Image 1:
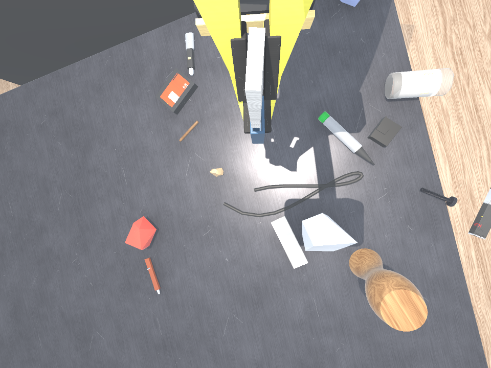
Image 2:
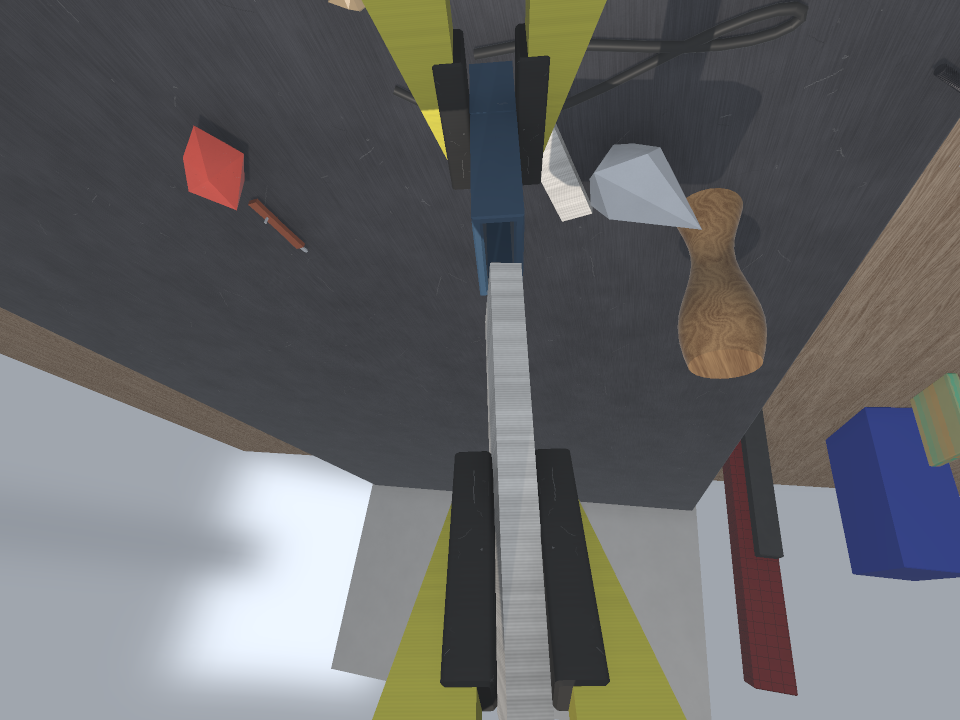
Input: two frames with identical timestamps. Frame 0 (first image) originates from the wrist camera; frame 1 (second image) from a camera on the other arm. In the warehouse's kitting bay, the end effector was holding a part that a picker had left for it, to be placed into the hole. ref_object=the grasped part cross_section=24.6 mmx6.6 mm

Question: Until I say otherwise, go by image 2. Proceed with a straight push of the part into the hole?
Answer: No. Roll the part 6° anticlockwise, as seen from its back end. Then push it straight in.

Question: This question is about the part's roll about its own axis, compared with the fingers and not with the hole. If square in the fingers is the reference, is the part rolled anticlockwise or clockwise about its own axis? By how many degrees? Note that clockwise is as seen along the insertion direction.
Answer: 6° clockwise
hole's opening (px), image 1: [257, 114]
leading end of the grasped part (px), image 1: [256, 111]
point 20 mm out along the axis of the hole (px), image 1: [256, 107]
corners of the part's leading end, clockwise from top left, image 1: [253, 94], [262, 94], [260, 128], [251, 127]
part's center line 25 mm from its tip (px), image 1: [256, 101]
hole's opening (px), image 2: [499, 260]
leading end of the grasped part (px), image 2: [501, 294]
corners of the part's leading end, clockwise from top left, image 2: [490, 262], [521, 262], [510, 320], [485, 320]
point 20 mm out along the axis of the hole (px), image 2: [503, 332]
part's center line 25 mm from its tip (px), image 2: [506, 394]
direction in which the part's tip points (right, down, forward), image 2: [-0.02, -0.91, 0.42]
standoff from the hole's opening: 9.9 mm
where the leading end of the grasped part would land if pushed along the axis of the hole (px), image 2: [499, 260]
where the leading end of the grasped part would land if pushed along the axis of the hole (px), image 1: [257, 114]

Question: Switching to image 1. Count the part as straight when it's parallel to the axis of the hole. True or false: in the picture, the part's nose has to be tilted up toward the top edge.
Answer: False
